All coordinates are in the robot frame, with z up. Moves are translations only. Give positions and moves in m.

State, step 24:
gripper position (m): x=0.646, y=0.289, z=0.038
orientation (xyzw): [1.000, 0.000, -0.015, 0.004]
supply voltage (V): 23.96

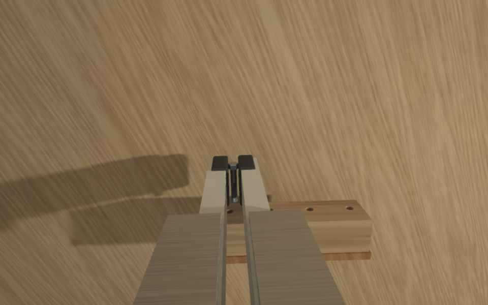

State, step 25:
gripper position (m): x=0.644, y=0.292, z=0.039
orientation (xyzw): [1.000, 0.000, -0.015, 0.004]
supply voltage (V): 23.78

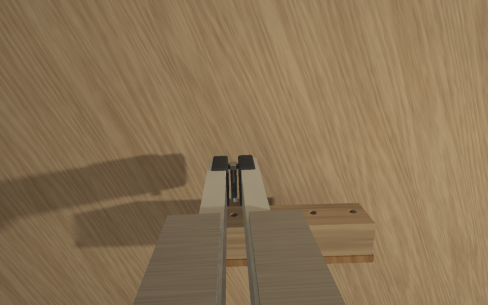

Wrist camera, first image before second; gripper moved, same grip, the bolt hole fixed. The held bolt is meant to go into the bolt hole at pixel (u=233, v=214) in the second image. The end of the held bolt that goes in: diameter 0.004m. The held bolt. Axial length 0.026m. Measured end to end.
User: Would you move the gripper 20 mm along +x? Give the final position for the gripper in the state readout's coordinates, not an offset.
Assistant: x=0.664, y=0.292, z=0.039
